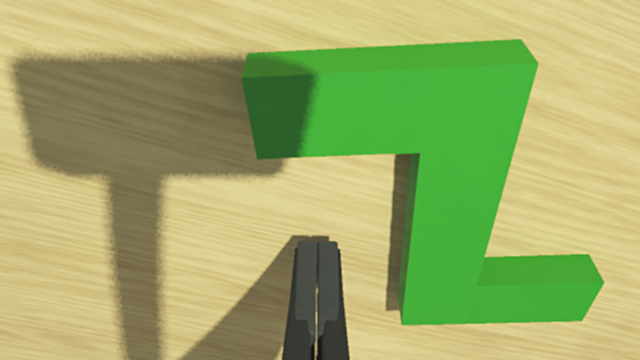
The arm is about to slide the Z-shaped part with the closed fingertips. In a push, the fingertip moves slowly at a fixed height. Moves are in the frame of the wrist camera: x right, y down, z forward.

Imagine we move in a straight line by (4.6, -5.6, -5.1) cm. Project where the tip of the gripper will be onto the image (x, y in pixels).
(560, 7)

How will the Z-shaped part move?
It slides, and turns clockwise by about 35° (seen from above).

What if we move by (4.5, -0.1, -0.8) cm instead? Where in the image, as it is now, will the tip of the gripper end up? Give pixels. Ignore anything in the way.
(476, 259)

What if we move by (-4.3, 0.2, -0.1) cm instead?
(173, 268)

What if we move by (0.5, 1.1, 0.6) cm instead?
(334, 293)
